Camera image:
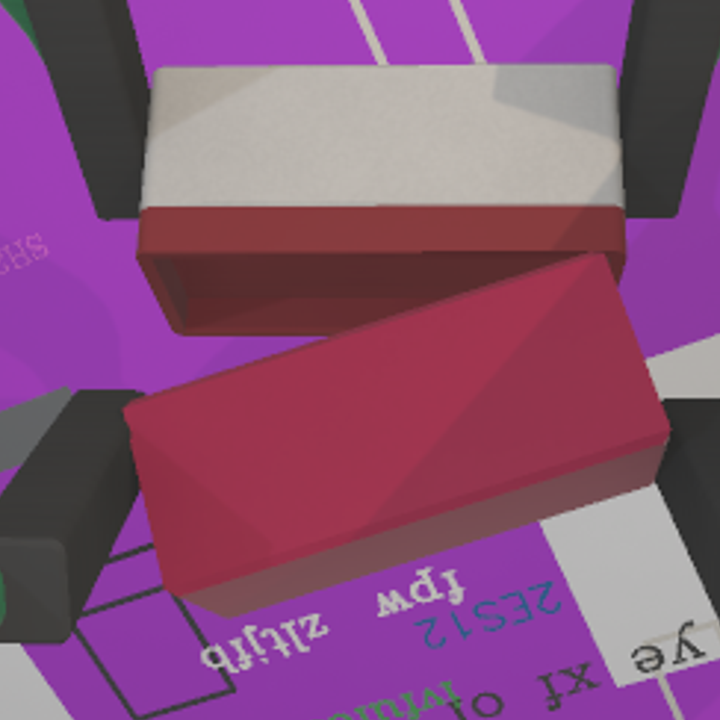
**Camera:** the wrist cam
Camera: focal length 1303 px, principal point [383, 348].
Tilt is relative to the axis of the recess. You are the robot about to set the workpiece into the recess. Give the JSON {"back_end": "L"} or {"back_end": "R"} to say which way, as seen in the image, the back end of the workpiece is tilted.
{"back_end": "R"}
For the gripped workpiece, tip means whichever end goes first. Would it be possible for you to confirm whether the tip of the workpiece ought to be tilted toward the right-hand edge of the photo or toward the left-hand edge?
It ought to be tilted toward the right-hand edge.
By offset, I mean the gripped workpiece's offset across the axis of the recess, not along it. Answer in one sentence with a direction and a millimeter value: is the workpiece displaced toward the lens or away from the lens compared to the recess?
It is displaced 11.1 mm toward the lens.
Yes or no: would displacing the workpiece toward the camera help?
No
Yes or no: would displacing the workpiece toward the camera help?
No
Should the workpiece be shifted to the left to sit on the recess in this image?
No
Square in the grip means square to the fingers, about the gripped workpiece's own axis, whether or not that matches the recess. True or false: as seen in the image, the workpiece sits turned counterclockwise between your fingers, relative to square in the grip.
True
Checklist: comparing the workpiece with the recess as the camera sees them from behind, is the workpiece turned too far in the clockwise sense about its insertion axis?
No
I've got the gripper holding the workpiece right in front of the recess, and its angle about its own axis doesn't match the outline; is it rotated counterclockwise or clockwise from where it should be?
It's rotated 6° counterclockwise from where it should be.
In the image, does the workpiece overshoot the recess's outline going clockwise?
No.
